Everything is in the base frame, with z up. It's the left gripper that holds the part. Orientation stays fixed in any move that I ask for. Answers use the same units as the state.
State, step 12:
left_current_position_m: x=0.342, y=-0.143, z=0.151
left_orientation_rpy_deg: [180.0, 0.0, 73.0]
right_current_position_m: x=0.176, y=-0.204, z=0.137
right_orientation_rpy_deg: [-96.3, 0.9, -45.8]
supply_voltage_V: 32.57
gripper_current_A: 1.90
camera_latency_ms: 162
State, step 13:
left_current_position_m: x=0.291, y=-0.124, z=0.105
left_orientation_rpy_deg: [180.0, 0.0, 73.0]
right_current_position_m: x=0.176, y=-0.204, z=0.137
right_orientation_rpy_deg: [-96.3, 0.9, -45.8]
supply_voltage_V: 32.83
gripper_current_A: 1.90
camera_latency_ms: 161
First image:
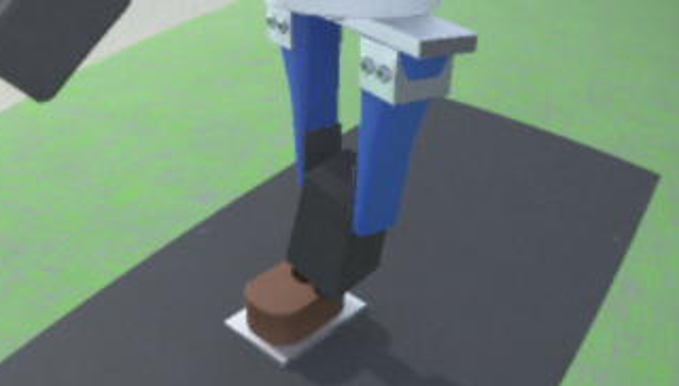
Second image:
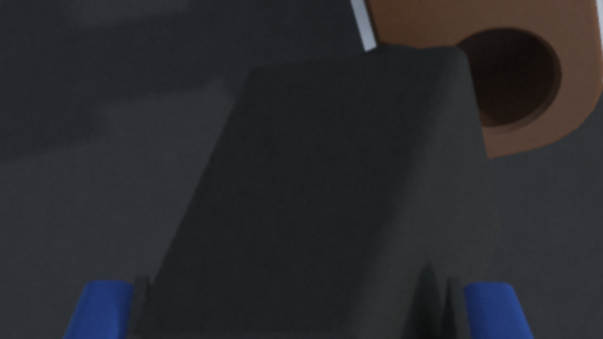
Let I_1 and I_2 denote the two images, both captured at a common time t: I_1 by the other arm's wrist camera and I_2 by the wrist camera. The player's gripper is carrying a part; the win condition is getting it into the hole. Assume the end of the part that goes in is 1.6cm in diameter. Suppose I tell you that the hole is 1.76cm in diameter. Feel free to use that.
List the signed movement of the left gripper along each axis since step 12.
x=-0.051, y=0.019, z=-0.046

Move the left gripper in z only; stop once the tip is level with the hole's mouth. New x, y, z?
x=0.291, y=-0.124, z=0.103

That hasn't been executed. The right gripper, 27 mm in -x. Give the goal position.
x=0.149, y=-0.204, z=0.137
